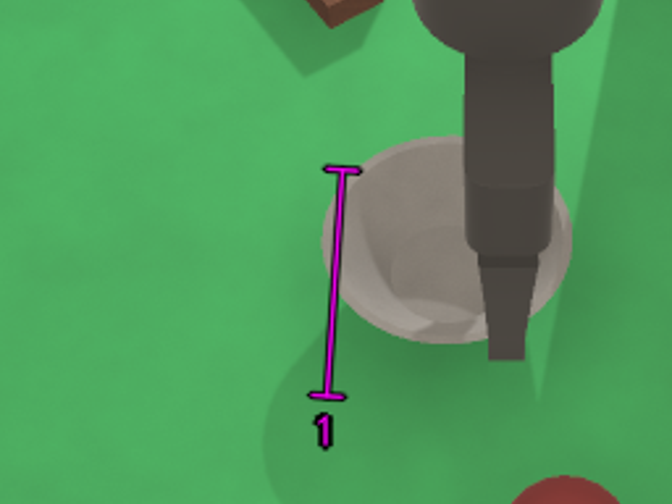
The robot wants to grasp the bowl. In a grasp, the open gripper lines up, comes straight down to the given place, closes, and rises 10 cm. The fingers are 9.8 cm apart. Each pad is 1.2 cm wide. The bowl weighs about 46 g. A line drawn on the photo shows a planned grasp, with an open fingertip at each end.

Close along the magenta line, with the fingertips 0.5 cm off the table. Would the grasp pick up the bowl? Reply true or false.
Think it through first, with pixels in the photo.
Open fingertips: [327, 396] and [342, 169]
Way in: clear.
The fingers overlap it by 2.3 cm from their tips.
They only catch its edge, so the first finger pushes it aside.
Answer: false
